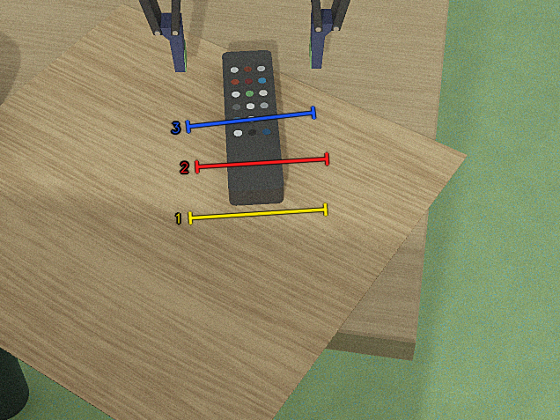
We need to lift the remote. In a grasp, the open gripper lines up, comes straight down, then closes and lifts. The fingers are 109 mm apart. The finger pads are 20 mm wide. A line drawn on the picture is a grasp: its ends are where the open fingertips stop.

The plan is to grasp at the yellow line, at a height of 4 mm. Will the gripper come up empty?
Yes
